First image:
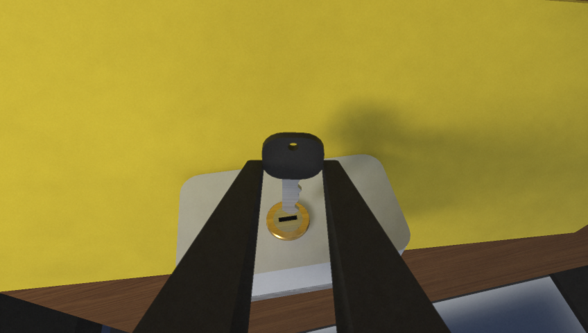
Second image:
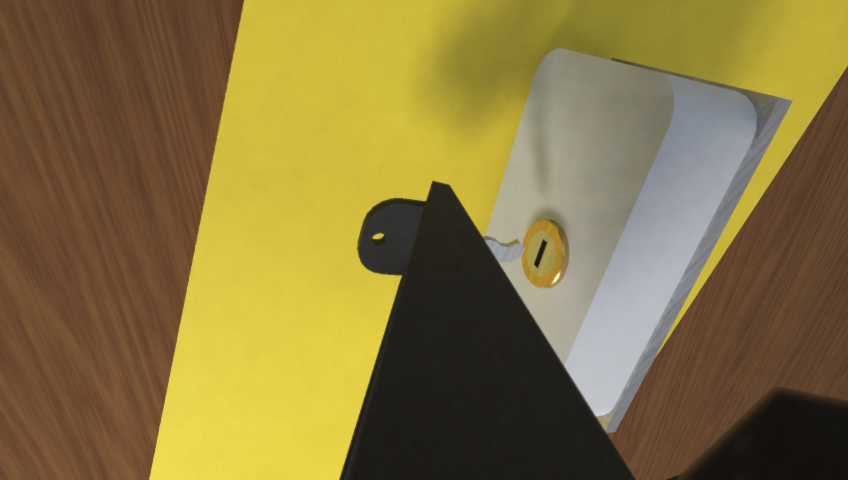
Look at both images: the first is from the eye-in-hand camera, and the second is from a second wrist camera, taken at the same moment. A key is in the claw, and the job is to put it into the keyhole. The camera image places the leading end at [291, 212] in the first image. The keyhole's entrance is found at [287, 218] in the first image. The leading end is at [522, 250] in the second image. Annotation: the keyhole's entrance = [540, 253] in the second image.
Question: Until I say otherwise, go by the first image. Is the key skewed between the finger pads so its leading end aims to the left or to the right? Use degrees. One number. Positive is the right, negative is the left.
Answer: -1
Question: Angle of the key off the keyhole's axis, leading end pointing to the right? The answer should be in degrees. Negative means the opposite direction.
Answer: -1
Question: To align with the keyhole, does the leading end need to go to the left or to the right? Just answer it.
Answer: Left
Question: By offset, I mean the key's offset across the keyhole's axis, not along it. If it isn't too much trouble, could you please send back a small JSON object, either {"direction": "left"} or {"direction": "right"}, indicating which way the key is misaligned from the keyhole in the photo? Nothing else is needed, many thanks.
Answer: {"direction": "right"}
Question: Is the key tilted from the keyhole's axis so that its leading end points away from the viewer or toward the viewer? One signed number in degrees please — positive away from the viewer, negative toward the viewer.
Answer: -3
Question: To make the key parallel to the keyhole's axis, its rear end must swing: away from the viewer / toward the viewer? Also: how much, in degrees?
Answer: 3° toward
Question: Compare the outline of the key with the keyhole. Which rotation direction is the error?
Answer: Clockwise
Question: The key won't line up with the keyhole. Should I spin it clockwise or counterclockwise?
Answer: Spin it 9° counterclockwise.
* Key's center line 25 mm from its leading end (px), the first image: [292, 178]
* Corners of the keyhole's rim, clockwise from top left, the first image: [278, 217], [296, 215], [297, 219], [279, 222]
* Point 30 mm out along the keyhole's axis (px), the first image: [286, 183]
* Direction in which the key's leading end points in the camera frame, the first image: [-0.02, 0.66, 0.75]
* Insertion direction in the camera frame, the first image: [0.00, 0.62, 0.78]
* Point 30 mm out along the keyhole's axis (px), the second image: [454, 250]
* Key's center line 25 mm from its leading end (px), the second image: [447, 243]
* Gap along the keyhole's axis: 8.2 mm
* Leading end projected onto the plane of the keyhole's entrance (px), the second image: [544, 251]
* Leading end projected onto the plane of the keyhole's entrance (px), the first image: [291, 220]
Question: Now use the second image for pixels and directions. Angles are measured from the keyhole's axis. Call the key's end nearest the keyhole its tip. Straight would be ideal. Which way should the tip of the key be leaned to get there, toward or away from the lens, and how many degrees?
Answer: Away from the lens, 2°
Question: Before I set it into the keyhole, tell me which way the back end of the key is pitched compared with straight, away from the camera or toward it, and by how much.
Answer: Away from the camera by 2°
